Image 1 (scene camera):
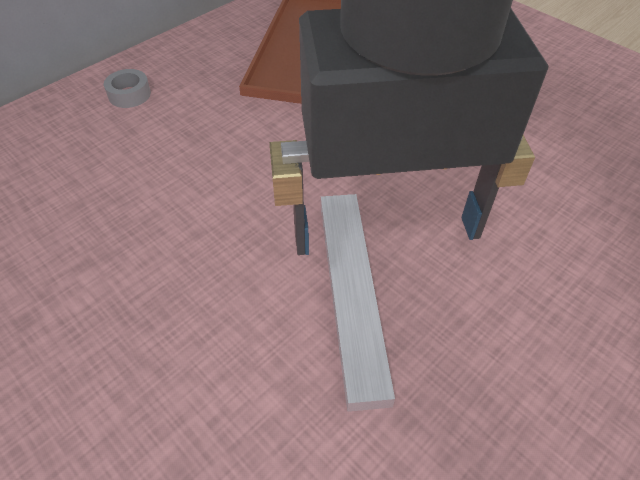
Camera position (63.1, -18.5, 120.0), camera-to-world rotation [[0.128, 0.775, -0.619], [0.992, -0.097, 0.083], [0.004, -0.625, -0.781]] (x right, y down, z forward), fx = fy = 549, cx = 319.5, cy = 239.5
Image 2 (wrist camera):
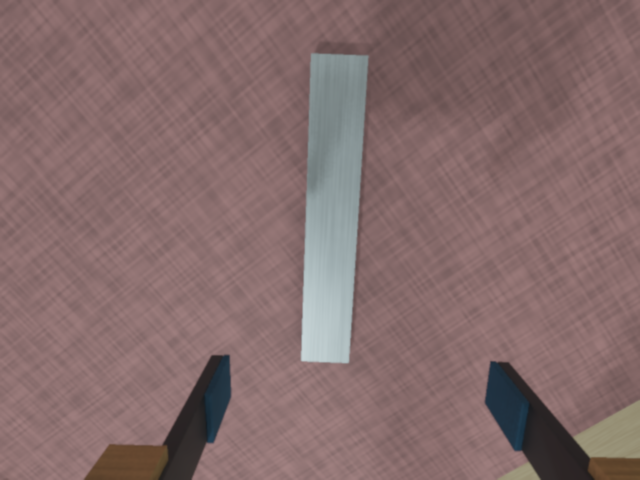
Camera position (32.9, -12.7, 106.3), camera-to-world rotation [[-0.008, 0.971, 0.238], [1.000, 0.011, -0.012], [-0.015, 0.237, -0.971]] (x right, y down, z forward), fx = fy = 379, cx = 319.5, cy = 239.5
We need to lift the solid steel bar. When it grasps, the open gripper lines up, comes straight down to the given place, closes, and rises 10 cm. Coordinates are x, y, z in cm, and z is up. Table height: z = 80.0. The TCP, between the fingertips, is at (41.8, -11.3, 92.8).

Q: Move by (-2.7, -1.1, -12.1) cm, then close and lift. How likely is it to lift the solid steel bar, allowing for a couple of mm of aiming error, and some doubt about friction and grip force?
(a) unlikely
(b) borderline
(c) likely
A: c

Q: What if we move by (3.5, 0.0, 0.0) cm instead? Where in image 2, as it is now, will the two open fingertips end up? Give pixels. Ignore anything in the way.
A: (234, 448) and (477, 455)
